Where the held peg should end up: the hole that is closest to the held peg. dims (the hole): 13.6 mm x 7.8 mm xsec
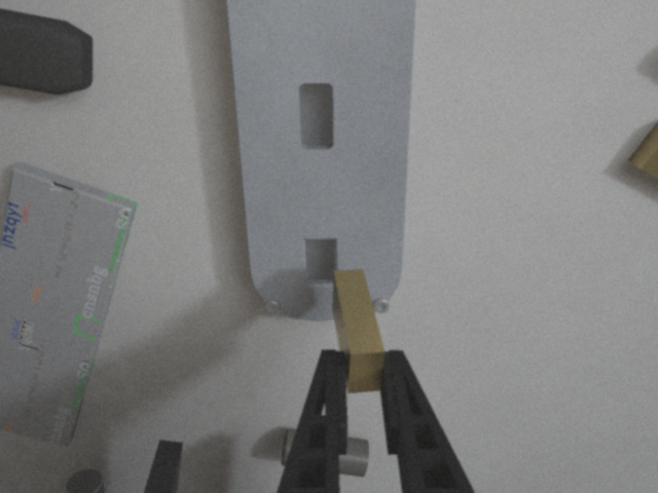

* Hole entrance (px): (320, 263)
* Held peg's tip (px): (347, 289)
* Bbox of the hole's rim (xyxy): [304, 241, 334, 285]
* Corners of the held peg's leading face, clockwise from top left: (333, 270), (363, 268), (359, 307), (332, 309)
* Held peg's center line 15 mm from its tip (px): (356, 333)
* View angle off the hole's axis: 29°
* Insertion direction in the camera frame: [-0.01, -0.46, 0.89]
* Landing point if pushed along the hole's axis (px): (345, 264)
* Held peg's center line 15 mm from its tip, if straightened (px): (349, 324)

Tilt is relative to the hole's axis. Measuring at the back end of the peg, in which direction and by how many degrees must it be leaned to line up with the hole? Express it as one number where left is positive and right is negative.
+7°

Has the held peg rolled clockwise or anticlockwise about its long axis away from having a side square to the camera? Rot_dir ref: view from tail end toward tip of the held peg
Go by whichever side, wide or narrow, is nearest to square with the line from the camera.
Clockwise

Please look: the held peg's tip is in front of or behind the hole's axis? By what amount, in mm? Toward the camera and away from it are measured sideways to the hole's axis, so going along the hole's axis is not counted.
1 mm behind

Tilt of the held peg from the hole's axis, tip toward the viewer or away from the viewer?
Toward

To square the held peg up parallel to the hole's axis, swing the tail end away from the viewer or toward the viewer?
Toward

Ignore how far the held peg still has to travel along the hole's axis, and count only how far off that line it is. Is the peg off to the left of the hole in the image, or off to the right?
It's off to the right.

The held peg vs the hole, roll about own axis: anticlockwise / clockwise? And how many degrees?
2° clockwise
